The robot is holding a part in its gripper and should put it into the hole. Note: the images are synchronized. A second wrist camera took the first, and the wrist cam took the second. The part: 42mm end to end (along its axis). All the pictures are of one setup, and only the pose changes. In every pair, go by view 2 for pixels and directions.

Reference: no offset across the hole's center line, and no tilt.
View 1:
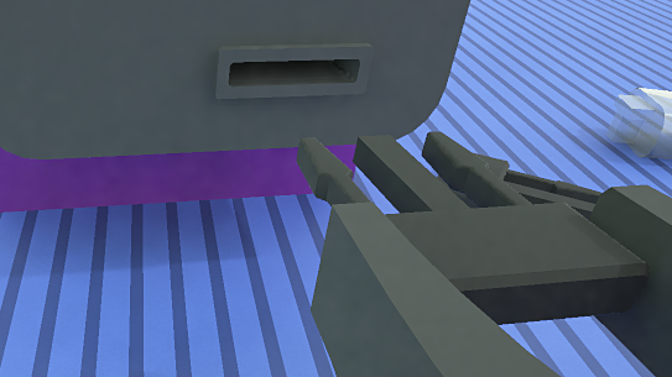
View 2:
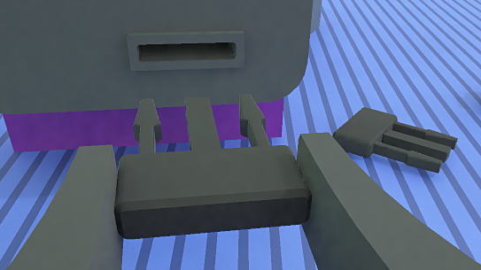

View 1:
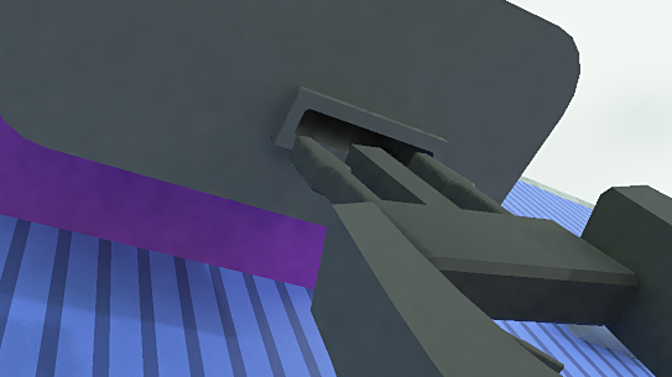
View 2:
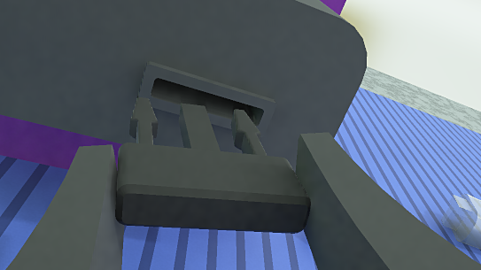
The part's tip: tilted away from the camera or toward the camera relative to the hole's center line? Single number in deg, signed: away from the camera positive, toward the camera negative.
2
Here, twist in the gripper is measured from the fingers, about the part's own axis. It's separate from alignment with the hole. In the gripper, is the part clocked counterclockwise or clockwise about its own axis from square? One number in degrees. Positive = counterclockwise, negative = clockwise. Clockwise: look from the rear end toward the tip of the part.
-11
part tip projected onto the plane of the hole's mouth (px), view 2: [188, 100]
